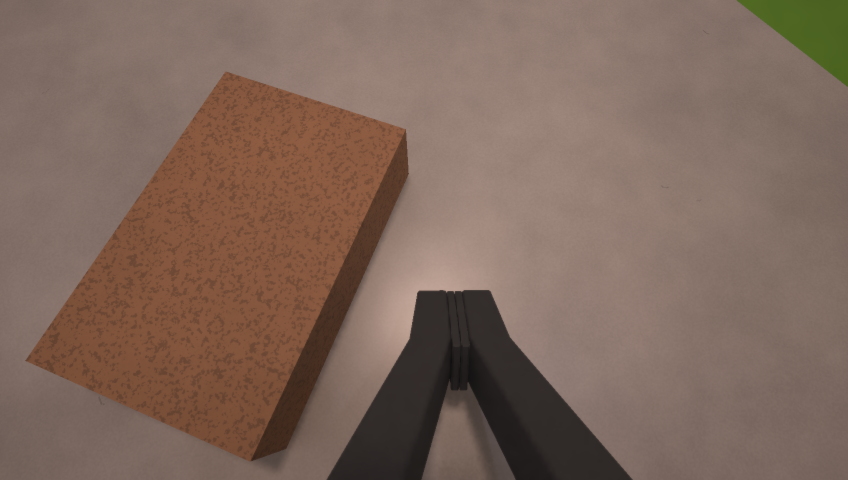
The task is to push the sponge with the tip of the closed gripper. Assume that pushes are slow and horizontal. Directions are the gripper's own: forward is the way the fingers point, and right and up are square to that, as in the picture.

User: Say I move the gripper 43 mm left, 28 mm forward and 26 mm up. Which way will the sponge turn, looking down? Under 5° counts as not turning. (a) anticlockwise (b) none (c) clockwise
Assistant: a

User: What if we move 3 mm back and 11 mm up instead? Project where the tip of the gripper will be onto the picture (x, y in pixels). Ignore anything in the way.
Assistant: [455, 287]

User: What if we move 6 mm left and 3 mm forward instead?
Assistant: [433, 305]

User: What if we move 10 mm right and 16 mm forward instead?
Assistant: [478, 285]

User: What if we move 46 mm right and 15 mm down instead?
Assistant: [588, 347]

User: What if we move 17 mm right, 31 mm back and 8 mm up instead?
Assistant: [532, 359]

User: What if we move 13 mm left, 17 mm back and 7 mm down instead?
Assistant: [411, 365]

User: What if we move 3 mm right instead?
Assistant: [463, 311]
